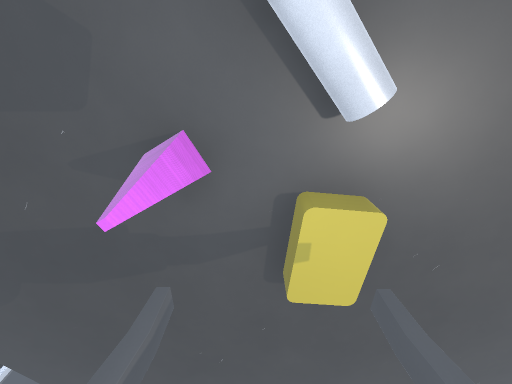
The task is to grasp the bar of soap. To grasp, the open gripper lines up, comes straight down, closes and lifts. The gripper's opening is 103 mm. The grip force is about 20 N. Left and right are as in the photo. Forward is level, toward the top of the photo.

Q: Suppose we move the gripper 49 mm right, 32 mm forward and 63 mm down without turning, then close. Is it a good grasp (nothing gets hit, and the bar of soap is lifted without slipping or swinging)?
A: No.

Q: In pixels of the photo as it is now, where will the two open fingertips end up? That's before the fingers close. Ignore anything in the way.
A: (264, 191) and (406, 192)

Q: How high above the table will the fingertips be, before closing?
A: 5 mm

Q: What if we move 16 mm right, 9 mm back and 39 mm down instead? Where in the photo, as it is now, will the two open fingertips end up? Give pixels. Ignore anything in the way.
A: (217, 258) and (364, 260)

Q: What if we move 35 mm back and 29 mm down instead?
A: (194, 297) and (341, 298)

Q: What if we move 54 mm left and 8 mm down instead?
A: (77, 285) and (267, 287)

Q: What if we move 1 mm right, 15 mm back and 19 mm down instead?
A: (189, 288) and (354, 290)

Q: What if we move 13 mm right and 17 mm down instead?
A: (205, 272) and (381, 274)

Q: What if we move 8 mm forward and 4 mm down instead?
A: (172, 279) and (373, 281)

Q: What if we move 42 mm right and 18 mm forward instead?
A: (253, 270) and (468, 272)

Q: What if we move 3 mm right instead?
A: (177, 297) and (378, 299)
